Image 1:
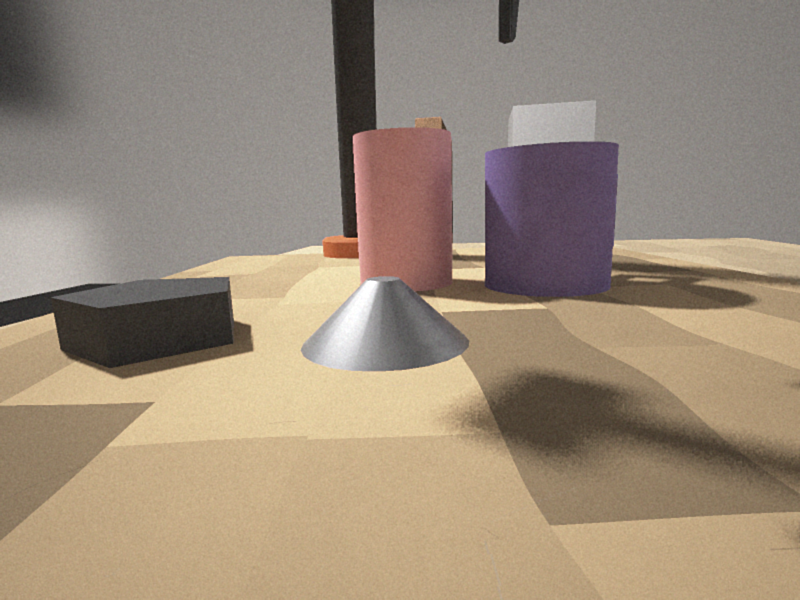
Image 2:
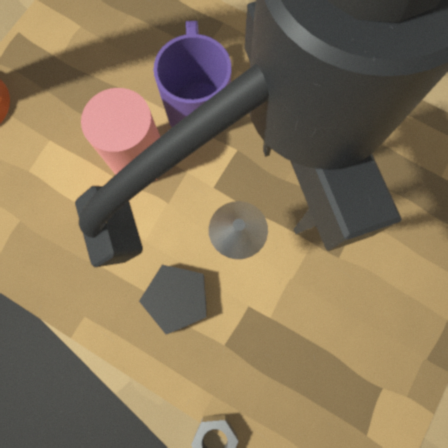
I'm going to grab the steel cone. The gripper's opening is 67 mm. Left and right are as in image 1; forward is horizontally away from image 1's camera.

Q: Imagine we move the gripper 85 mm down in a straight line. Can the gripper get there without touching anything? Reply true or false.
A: true
